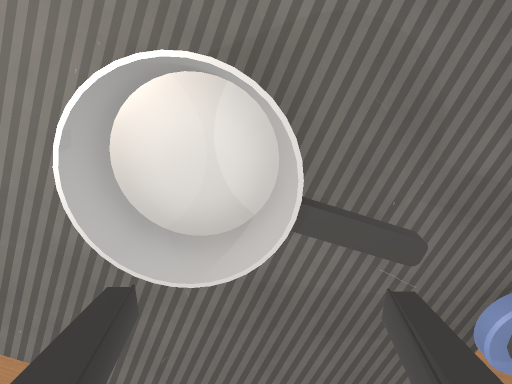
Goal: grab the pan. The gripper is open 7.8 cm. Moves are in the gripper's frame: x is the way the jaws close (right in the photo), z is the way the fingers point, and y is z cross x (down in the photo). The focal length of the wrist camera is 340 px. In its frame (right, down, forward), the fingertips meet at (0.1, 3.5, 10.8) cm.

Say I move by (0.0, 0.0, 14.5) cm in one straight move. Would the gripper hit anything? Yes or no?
No

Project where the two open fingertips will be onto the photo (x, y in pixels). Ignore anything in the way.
(206, 166) and (316, 167)

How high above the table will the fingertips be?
3.5 cm

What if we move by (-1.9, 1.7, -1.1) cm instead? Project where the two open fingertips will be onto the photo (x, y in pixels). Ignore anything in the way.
(71, 367) and (326, 372)

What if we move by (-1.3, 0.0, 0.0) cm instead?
(95, 299) and (340, 303)

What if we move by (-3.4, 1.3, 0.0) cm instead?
(39, 331) and (273, 335)
